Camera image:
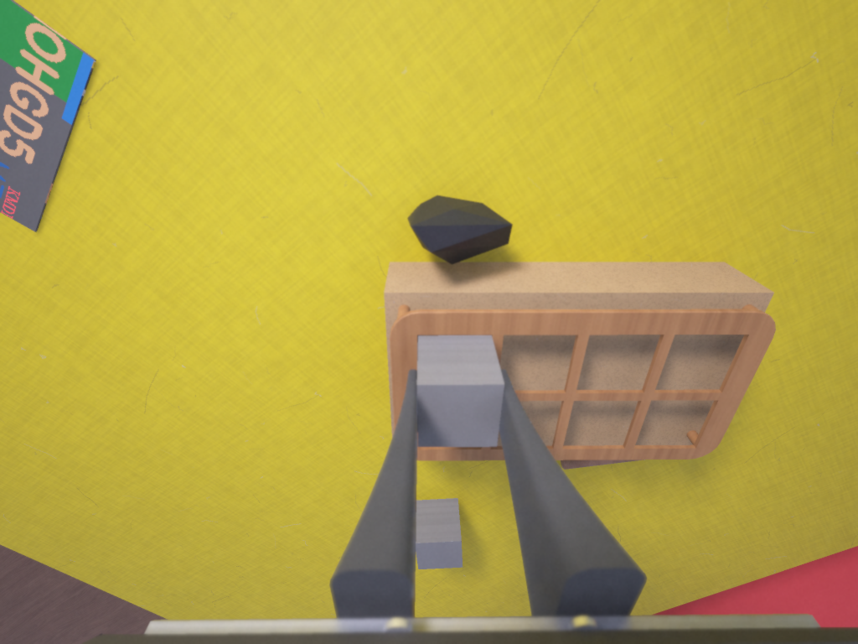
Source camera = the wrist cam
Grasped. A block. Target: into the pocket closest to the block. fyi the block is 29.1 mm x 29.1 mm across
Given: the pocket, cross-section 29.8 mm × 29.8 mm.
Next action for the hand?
It's lined up and straight, so slide it straight in.
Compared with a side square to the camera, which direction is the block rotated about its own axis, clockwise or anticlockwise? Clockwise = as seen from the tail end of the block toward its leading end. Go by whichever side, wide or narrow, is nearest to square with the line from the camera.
Clockwise
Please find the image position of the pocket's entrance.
(453, 365)
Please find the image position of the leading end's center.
(453, 365)
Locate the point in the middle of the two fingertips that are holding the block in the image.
(456, 386)
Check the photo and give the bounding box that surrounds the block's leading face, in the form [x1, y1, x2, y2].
[418, 335, 491, 392]
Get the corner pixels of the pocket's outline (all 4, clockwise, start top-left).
(417, 335), (492, 335), (486, 393), (417, 393)
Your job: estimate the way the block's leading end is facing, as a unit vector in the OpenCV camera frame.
[-0.01, -0.51, 0.86]
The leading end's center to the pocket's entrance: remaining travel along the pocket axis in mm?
0.1 mm
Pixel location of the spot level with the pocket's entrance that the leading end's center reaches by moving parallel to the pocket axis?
(453, 365)
